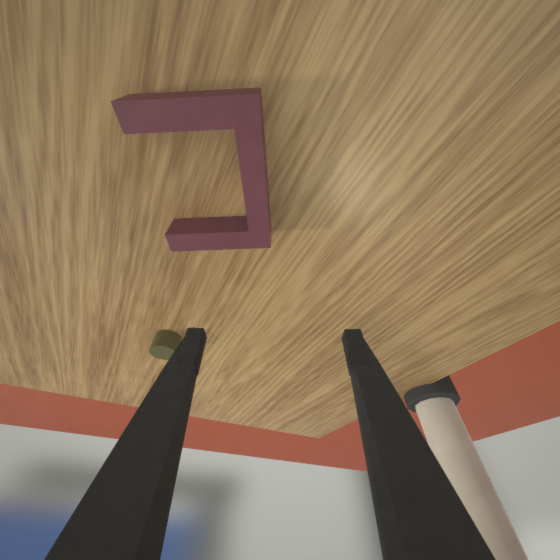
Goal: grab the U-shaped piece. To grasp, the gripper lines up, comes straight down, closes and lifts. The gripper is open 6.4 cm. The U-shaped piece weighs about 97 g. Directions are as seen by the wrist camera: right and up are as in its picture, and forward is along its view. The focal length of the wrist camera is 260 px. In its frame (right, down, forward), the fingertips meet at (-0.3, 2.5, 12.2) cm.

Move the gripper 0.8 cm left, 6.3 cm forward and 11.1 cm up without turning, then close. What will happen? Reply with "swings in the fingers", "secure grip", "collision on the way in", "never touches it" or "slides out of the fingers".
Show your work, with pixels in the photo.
Open fingertips: (219, 158) and (310, 160)
Their height above the table: 1.2 cm
Way in: clear.
The fingers overlap it by 1.4 cm from their tips.
Width at the pads: 1.6 cm
Once gripped, the pads press on it head-on.
Weight: about 97 g
Center of mass: (223, 180), 2.7 cm horizontally from the middle of where it's gripped
The pads can hold that.
Answer: secure grip

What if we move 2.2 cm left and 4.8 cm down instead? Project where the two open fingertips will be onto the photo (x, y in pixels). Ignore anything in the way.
(159, 436) and (296, 436)

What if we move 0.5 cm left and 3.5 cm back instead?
(159, 354) and (352, 355)

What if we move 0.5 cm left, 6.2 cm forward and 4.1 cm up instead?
(224, 256) and (315, 257)

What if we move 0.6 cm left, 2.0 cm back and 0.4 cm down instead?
(176, 353) and (339, 354)

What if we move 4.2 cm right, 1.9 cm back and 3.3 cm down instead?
(298, 426) and (458, 426)

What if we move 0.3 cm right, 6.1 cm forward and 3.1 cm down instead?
(235, 359) and (326, 360)

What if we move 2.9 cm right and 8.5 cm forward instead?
(273, 311) and (353, 311)

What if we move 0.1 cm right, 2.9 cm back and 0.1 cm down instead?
(184, 352) and (364, 353)
